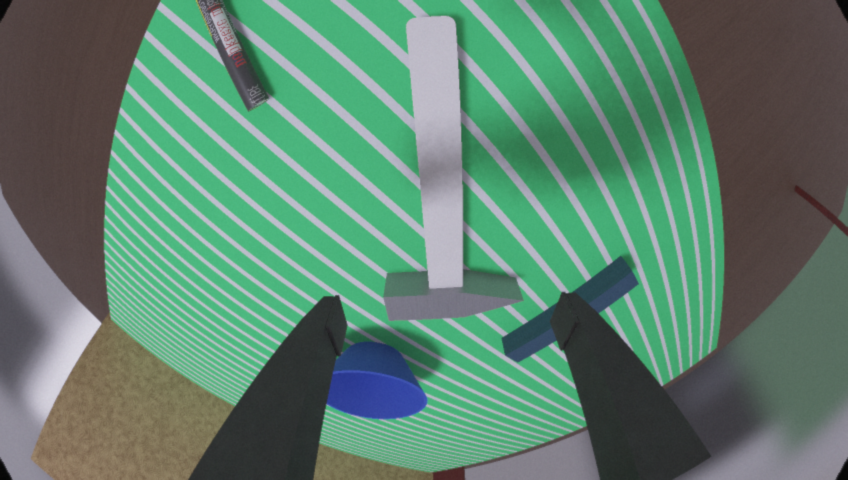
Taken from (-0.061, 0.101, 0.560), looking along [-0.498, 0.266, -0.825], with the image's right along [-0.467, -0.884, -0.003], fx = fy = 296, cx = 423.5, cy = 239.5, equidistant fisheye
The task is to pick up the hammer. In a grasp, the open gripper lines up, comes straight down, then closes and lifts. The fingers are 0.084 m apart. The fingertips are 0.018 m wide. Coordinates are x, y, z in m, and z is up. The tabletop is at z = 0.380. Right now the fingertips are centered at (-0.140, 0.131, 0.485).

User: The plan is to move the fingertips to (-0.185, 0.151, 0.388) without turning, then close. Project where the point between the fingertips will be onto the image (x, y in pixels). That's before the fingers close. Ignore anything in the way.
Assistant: (443, 256)

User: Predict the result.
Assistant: It's held firmly, and lifts cleanly.

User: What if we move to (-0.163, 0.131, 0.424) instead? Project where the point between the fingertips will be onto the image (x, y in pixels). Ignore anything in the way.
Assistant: (461, 255)

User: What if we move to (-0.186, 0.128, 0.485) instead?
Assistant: (495, 363)
